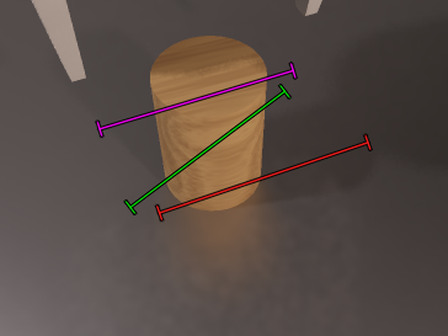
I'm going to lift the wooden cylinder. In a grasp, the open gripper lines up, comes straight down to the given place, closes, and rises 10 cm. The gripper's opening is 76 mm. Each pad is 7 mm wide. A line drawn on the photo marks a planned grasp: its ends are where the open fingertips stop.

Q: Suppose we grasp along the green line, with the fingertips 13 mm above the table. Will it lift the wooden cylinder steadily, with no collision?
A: Yes
